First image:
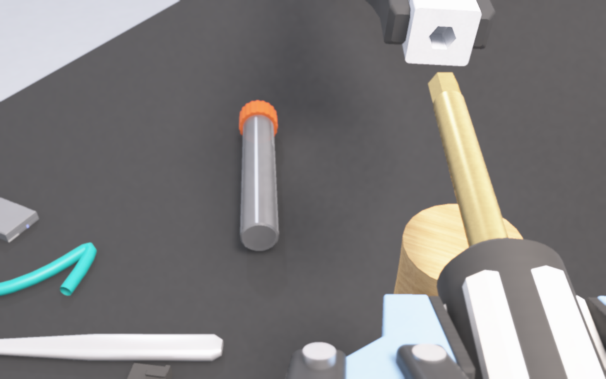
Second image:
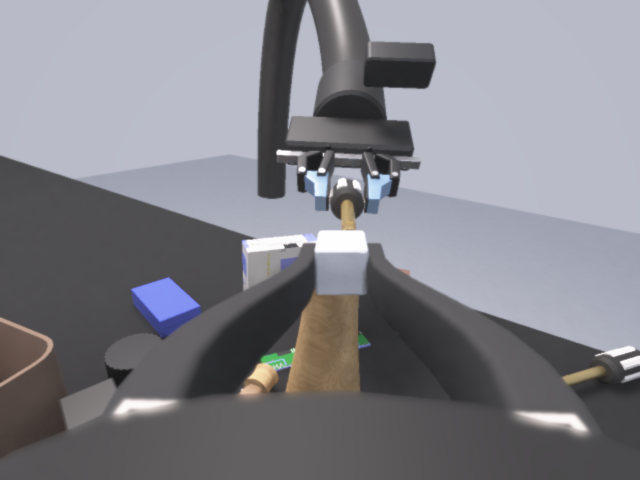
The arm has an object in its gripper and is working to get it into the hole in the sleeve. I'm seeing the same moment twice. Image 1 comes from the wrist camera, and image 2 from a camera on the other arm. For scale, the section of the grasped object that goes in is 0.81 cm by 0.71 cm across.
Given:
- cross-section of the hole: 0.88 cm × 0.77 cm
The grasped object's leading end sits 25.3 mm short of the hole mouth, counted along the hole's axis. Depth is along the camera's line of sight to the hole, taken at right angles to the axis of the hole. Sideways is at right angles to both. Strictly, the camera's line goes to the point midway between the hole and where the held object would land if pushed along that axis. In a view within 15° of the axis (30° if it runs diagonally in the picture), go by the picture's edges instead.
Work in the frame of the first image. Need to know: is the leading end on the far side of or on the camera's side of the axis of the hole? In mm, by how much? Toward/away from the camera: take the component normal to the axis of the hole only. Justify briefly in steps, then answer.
The first image: leading end at [442, 82], hole at [442, 37]
The second image: leading end at [349, 234], hole at [341, 251]
Let g be the gap along the axis, d the offset away from the first image's camera, and s the offset to the right in the first image
s ≈ -3.6 mm
In the first image it looks 11.6 mm out along the axis: 0.52 g + 0.86 d + 0.02 s = 11.6
In the second image it looks 8.7 mm out along the axis: 0.35 g - 0.84 d + 0.41 s = 8.7
Solving: g = 25.2 mm, d = -1.6 mm
Answer: Camera's side, 1.6 mm
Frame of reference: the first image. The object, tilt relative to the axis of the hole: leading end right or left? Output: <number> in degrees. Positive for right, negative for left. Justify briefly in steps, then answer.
Leading end at [442, 82]
50 mm back along its center line: [479, 210]
If it were straight, that would be at [479, 210]
The difference has a component of 0.0 px right
At about 4.81 px/mm, that's 0.0 / 4.81 = 0.0 mm
Its back end leans asin(0.0 / 50) = 0° that way
Answer: 0
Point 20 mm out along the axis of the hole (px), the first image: [453, 72]
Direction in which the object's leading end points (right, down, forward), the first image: [0.01, -0.68, 0.73]
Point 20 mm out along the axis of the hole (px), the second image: [341, 237]
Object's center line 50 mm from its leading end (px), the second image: [347, 211]
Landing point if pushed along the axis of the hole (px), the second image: [350, 251]
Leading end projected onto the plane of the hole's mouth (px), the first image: [429, 37]
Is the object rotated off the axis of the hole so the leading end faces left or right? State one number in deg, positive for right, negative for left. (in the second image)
0
